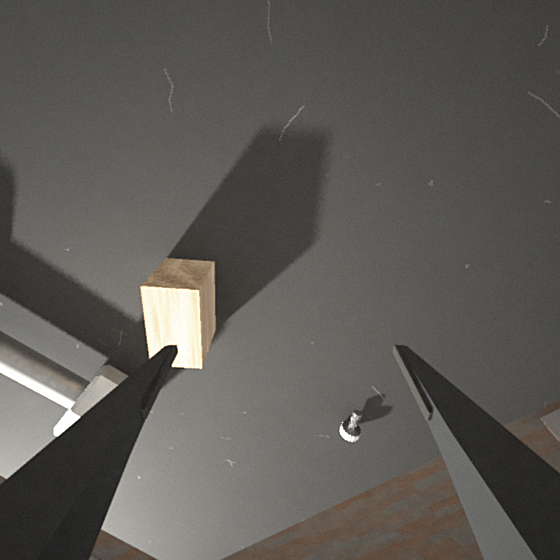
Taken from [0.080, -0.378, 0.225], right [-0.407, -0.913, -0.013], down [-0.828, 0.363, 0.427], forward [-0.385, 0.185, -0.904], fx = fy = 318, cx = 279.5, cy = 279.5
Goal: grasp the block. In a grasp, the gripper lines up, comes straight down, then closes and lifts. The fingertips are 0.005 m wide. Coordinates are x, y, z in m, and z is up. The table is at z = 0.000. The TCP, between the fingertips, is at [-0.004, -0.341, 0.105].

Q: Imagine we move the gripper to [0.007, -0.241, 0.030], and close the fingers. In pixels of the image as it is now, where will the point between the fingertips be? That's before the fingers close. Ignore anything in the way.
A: [152, 317]

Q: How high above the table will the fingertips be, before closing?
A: 0.030 m

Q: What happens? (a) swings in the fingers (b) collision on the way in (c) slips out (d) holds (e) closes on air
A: d

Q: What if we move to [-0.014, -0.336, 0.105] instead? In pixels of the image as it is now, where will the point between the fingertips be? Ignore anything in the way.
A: [282, 366]

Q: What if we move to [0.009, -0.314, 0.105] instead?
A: [220, 345]
